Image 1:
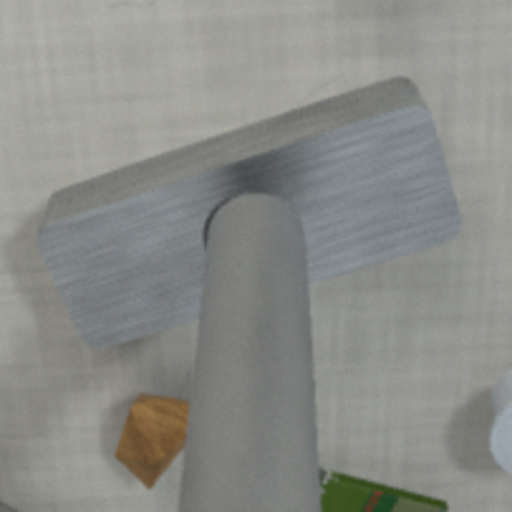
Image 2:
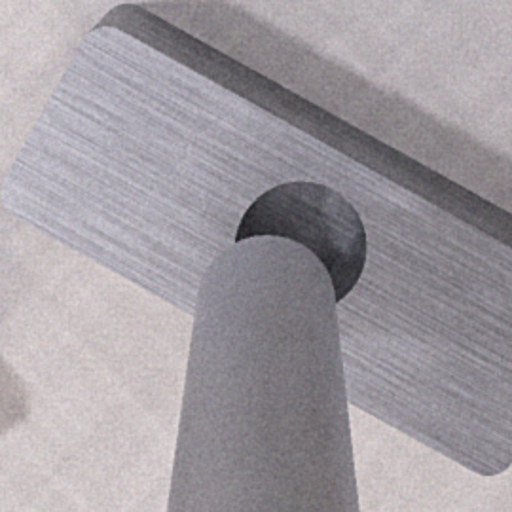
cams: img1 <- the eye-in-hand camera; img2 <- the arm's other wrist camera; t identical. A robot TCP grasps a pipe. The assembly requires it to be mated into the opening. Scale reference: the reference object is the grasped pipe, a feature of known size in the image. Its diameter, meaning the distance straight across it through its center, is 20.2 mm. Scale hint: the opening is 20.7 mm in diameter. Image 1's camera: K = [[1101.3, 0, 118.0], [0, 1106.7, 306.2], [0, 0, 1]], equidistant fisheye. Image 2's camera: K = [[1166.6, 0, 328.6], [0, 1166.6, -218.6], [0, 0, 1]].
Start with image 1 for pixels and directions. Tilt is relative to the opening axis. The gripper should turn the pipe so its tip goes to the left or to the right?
So the tip goes to the left.
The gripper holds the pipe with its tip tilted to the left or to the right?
The tip is tilted to the right.
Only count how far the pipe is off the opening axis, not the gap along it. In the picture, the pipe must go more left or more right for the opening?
More left
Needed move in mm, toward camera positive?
-5.7 mm
